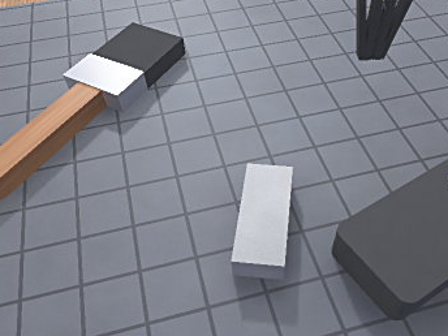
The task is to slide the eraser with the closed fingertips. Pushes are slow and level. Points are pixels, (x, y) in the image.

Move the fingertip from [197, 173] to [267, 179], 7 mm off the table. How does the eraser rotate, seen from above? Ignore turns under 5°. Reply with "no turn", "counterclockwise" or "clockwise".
clockwise

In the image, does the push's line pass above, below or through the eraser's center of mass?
Above it

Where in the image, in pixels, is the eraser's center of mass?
[264, 218]
